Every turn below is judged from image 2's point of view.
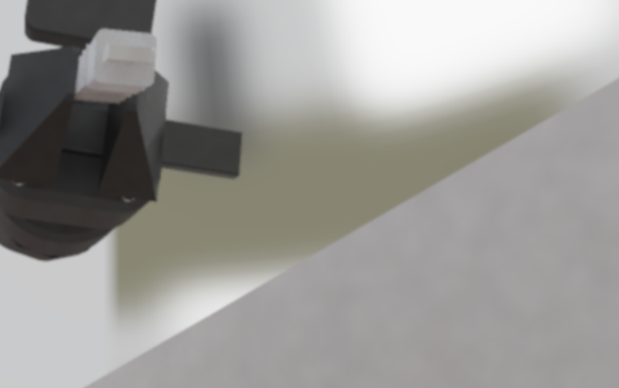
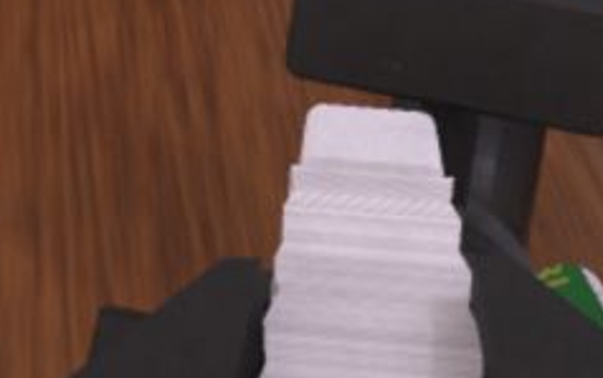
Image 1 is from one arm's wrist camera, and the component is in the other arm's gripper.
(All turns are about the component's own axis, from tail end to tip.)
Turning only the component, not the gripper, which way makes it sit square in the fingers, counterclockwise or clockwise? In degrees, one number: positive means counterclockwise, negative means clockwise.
4.8
